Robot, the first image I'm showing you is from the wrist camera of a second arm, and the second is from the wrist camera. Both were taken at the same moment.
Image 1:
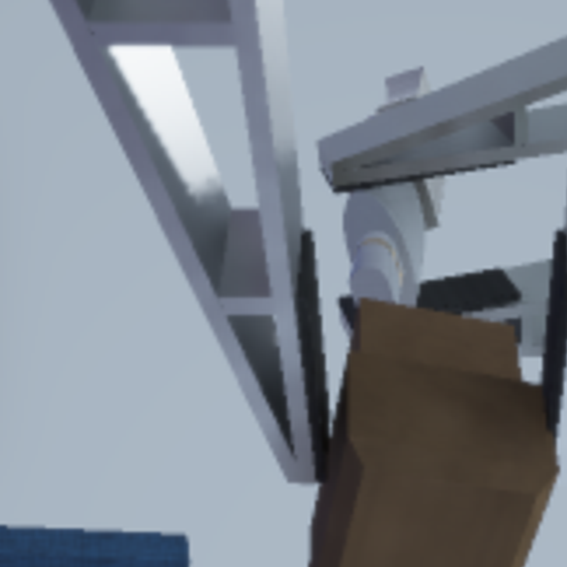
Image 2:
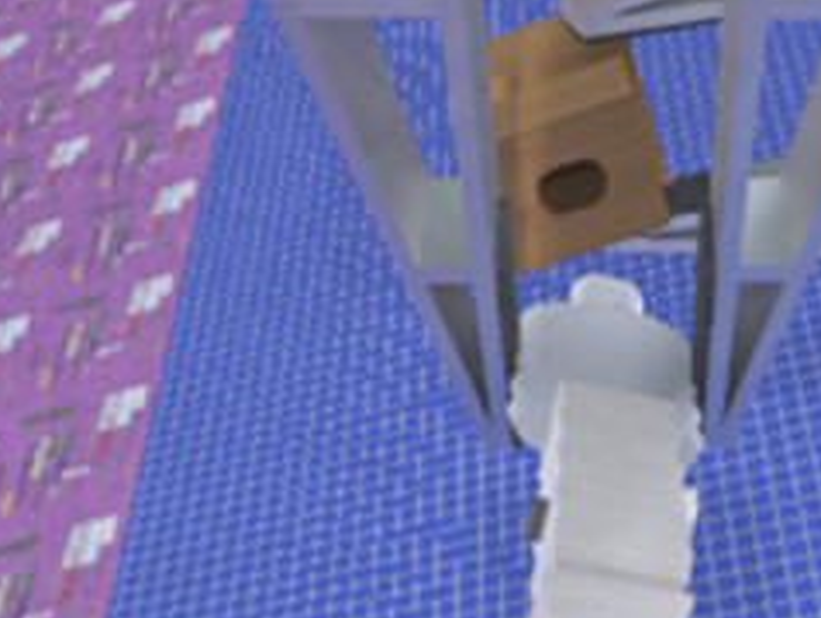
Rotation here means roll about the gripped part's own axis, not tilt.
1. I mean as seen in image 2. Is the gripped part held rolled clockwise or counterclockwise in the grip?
clockwise
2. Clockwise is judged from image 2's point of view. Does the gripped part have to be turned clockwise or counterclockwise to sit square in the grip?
counterclockwise
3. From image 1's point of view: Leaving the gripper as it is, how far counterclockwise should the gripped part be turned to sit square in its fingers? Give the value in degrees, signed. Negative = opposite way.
-13
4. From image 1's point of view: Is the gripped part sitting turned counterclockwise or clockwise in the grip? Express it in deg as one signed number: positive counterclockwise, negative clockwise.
+13
